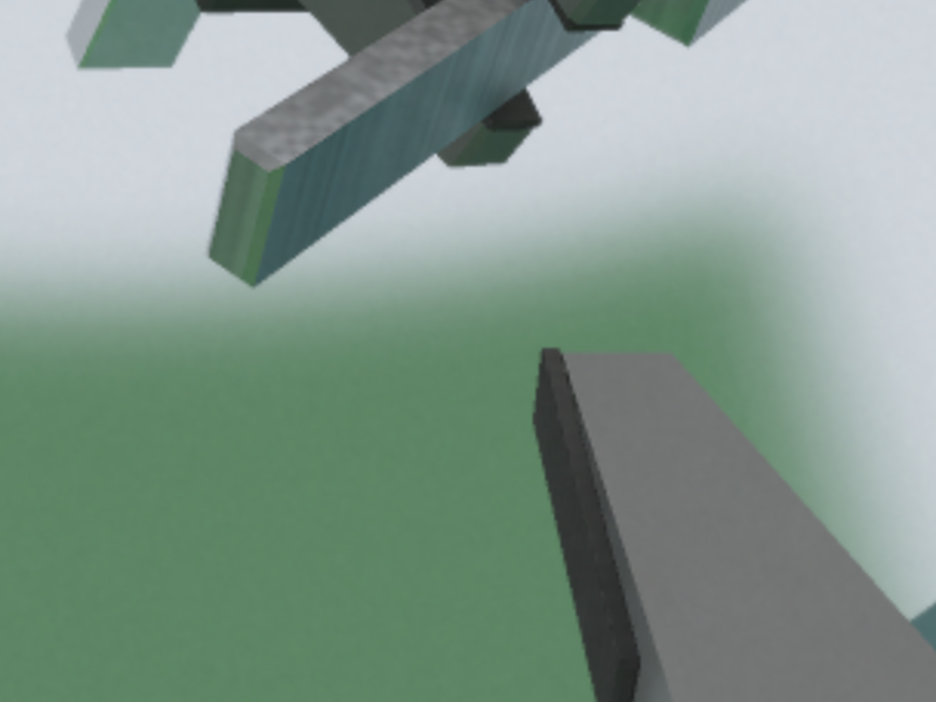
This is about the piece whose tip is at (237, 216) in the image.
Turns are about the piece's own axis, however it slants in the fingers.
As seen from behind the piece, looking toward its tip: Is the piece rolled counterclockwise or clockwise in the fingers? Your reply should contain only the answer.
clockwise

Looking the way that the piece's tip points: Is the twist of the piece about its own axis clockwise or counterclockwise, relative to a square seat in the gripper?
clockwise

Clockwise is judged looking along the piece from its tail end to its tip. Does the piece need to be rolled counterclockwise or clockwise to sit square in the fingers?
counterclockwise
